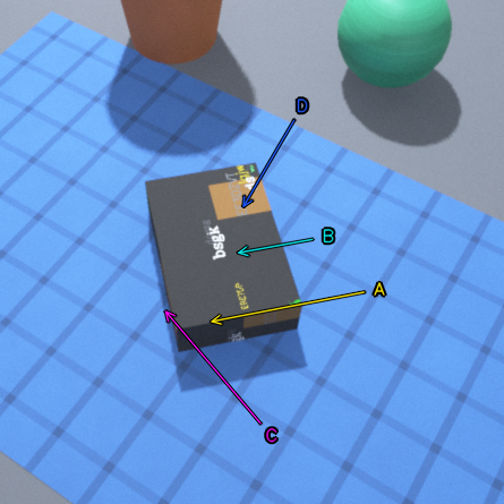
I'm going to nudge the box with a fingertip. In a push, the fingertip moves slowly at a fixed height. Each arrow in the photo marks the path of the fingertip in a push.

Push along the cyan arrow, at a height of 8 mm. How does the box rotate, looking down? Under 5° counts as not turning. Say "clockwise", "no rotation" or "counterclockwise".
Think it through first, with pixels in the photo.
The push goes from (312, 239) to (238, 252).
In the photo, it goes mostly left.
The center of mass is at (218, 252).
The push's line passes through the center of mass.
Pushing left, through the center of mass, slides it with almost no turn.
Answer: no rotation
